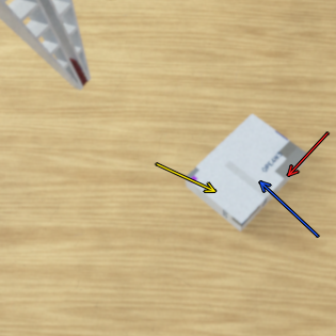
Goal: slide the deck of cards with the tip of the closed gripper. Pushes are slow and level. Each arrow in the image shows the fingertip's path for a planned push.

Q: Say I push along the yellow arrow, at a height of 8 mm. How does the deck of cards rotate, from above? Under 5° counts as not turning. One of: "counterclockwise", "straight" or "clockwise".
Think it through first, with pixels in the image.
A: The push goes from (156, 164) to (214, 191).
In the image, it goes mostly right.
The center of mass is at (246, 169).
The push's line passes below the center of mass.
Pushing right, below the center of mass, turns it counterclockwise.
Answer: counterclockwise
